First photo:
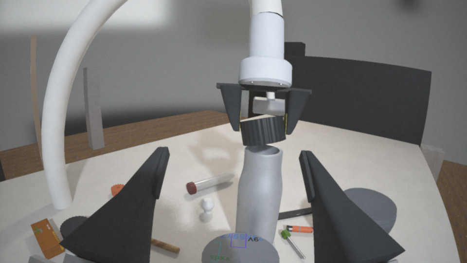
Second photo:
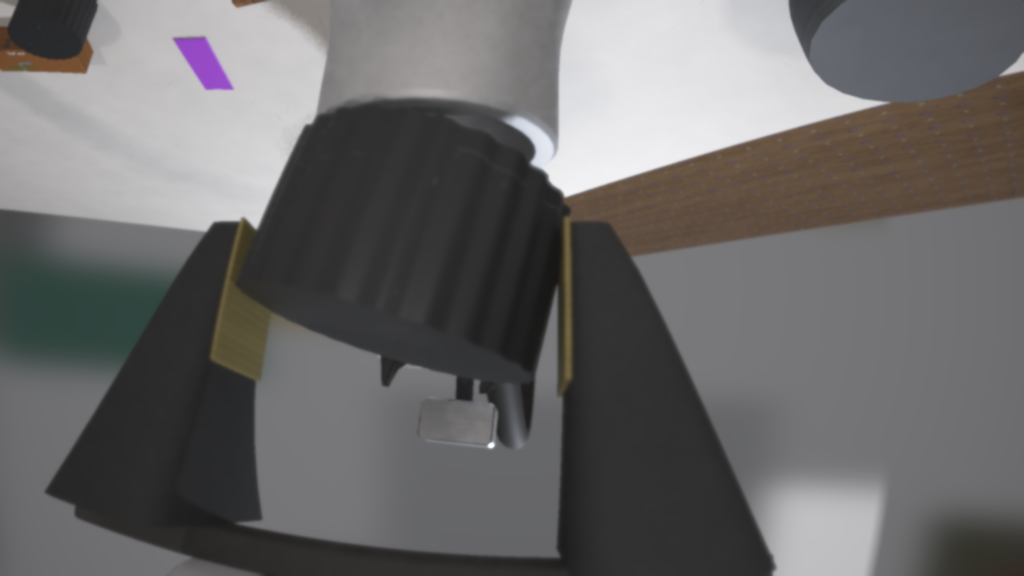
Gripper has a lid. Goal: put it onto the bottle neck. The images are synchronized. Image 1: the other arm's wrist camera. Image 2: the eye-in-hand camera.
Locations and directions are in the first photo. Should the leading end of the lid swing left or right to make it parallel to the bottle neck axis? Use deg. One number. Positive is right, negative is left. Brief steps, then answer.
Leading end at (264, 141)
20 mm back along its center line: (262, 125)
If it were straight, that would be at (265, 126)
The difference has a component of 3.7 px left
At about 0.81 px/mm, that's 3.7 / 0.81 = 4.6 mm
Its tail end leans asin(4.6 / 20) = 13° that way, so its leading end points right
So: -13
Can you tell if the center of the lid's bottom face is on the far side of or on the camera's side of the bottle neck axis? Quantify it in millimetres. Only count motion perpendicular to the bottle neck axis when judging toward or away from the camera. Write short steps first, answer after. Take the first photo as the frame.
The first photo: leading end at (264, 141), bottle neck at (263, 149)
The second photo: leading end at (430, 193), bottle neck at (435, 150)
Let g be the gap along the axis, d the offset away from the first photo's camera, and s the offset to the right in the first photo
s ≈ -0.1 mm
In the first photo it looks 9.4 mm out along the axis: 0.94 g + 0.33 d = 9.4
In the second photo it looks 8.3 mm out along the axis: 0.93 g - 0.36 d - 0.03 s = 8.3
Solving: g = 9.5 mm, d = 1.5 mm
So: 1.5 mm to the far side
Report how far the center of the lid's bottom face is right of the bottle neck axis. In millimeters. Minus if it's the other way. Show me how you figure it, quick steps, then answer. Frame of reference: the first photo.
Leading end at (264, 141), bottle neck at (263, 149)
Gap along the axis ≈ 9.4 mm
Pushed straight on, it lands at (263, 148)
Its miss has a component of 0.0 px left
Scale that way ≈ 0.79 px/mm
Offset = 0.0 / 0.79 = 0.0 mm
So: 0.0
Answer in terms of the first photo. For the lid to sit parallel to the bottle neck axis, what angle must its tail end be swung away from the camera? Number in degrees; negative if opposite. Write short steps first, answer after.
If it were straight, the lid would be seen about 73° from end-on
It's seen about 83° from end-on
Its tail end leans 83 - 73 = 10° away from the camera, so its leading end points towards the camera
So: -10
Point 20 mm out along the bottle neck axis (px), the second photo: (427, 249)
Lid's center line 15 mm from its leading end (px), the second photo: (406, 265)
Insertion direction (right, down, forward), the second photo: [0.04, -0.99, 0.11]
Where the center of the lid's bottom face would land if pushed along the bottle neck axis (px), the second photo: (434, 147)
